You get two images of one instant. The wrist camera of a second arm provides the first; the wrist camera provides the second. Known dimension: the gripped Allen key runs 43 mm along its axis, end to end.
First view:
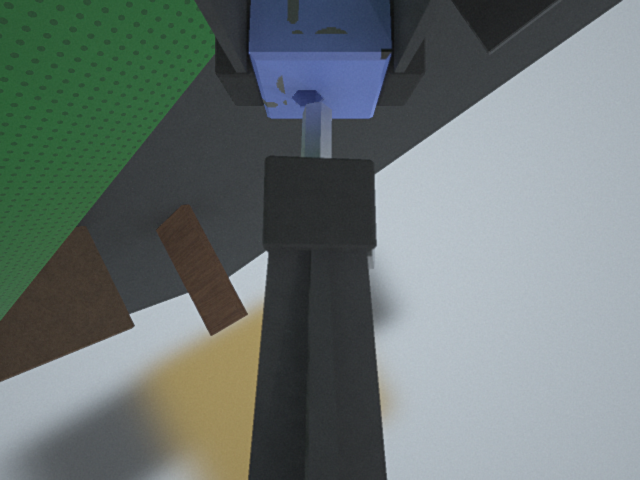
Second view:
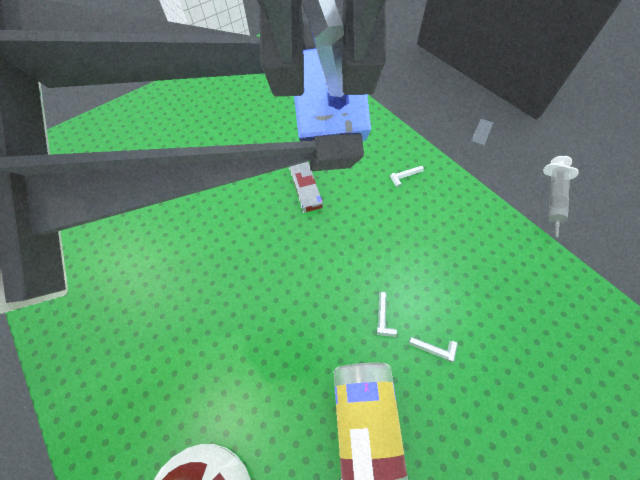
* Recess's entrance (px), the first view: (307, 99)
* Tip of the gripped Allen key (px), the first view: (317, 110)
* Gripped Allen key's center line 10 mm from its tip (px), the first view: (316, 143)
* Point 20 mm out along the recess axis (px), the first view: (306, 170)
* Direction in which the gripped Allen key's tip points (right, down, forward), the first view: [0.02, -0.96, 0.29]
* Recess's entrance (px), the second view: (338, 98)
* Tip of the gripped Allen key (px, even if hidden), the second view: (337, 87)
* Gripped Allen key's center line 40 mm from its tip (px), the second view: (323, 18)
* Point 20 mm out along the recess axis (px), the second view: (340, 71)
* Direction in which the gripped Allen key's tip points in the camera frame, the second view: [0.13, -0.06, 0.99]
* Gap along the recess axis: 3 mm
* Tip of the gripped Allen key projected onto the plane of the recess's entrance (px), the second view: (337, 90)
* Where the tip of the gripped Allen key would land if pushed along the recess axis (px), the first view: (317, 99)
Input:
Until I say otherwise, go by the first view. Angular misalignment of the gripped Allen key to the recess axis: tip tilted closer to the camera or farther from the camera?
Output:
Farther
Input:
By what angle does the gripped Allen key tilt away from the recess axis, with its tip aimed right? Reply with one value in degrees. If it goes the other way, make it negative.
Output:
+1
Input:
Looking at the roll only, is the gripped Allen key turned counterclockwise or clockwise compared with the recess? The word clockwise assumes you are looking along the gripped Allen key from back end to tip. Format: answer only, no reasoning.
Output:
Counterclockwise
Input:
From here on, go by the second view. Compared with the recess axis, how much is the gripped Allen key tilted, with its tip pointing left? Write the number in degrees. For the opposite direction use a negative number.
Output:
-7
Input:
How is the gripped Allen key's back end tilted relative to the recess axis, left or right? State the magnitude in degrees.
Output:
Left, 7°
